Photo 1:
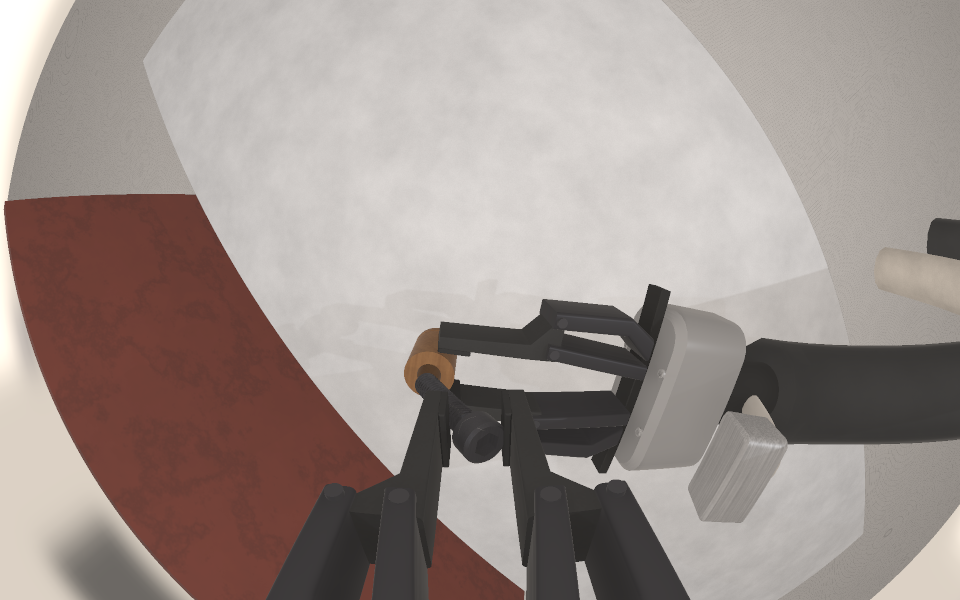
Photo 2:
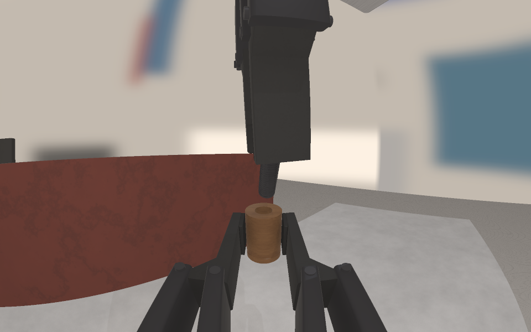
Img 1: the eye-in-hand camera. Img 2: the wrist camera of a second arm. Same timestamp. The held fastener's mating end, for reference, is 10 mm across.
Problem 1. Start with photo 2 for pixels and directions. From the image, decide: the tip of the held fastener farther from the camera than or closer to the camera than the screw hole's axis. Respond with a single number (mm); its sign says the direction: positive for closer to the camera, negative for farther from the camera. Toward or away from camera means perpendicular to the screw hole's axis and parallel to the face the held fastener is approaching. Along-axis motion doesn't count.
-0.4

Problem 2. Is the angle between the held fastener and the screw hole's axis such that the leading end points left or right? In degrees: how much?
left, 4 degrees

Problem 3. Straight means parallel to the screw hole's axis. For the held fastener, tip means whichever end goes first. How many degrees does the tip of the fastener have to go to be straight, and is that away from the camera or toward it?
30°, toward the camera

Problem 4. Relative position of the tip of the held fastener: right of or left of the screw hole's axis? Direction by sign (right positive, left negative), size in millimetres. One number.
1.8

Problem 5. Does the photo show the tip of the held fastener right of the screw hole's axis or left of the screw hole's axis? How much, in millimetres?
right, 1.8 mm
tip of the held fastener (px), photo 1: [425, 383]
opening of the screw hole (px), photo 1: [428, 375]
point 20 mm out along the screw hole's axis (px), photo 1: [423, 396]
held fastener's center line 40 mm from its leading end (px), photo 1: [474, 432]
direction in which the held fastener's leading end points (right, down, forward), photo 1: [-0.52, -0.22, 0.83]
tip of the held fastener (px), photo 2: [266, 192]
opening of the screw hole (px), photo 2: [263, 210]
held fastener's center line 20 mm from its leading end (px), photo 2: [269, 167]
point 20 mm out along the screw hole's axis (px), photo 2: [263, 178]
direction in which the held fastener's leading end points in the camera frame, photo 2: [-0.07, 0.73, 0.68]
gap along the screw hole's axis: 11.6 mm
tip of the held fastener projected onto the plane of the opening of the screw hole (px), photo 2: [266, 209]
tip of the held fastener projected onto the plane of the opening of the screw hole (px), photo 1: [428, 371]

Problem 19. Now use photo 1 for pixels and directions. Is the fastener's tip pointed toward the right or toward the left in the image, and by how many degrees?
Toward the left, 29°
